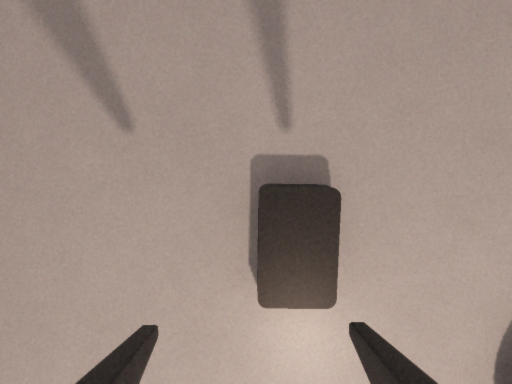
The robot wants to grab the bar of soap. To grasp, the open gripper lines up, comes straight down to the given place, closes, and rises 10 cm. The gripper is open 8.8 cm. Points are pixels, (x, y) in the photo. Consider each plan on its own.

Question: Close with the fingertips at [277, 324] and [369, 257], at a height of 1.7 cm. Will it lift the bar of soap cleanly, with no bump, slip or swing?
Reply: No

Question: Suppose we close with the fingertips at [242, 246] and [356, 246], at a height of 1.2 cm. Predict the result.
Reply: It's held firmly, and lifts cleanly.

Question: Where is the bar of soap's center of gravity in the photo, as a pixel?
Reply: [296, 244]
